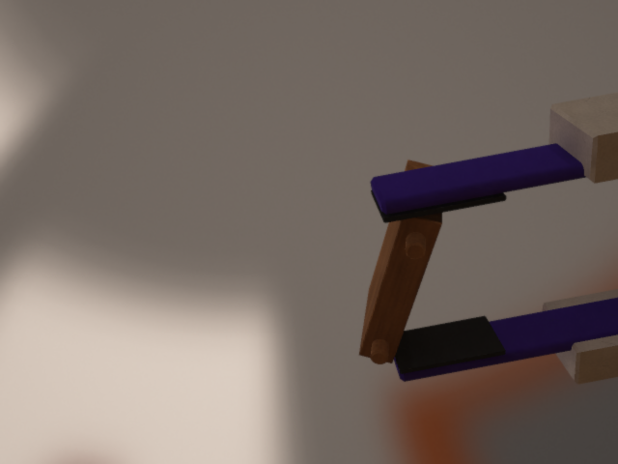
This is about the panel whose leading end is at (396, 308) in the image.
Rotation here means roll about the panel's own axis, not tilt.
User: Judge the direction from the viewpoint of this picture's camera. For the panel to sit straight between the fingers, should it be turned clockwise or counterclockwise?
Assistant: Counterclockwise
